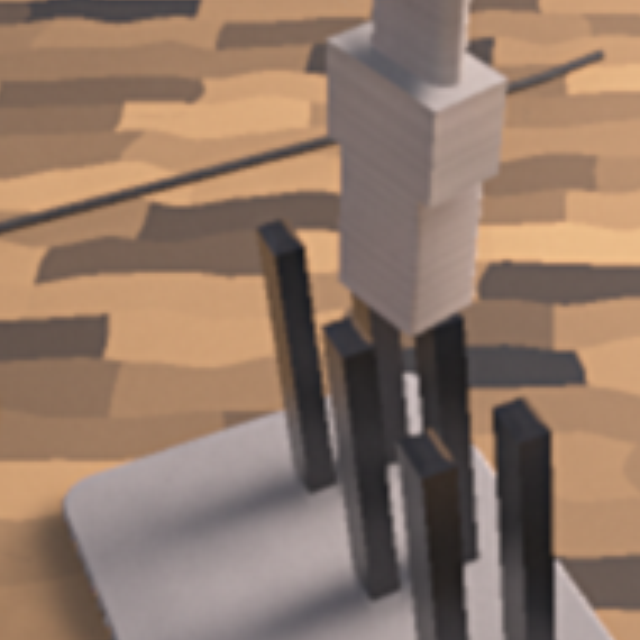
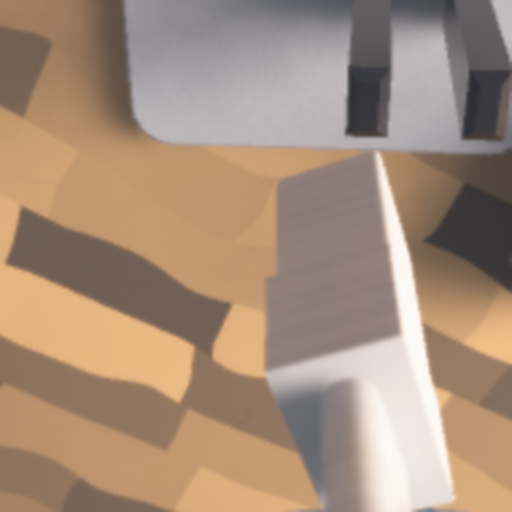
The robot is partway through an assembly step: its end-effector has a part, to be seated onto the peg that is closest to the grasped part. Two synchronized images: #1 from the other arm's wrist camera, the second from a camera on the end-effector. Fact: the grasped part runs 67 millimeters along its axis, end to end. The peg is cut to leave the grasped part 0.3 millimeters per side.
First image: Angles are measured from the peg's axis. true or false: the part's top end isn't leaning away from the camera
true

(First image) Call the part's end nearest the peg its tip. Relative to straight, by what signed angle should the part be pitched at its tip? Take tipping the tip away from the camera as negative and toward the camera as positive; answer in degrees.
+3°

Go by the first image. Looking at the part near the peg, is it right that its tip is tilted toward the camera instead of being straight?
No

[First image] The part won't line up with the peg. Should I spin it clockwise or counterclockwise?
Spin it 18° clockwise.

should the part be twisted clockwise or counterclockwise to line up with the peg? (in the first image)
clockwise

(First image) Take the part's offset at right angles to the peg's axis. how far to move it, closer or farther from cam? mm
farther, 2.9 mm

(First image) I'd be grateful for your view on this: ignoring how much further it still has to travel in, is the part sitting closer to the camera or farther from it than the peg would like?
closer

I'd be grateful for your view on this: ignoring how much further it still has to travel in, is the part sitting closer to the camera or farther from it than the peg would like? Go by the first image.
closer

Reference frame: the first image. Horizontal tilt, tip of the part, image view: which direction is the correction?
Right

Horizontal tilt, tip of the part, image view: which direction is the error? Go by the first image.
Left

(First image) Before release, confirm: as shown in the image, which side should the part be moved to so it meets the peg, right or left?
Right

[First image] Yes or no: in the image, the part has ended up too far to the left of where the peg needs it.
Yes
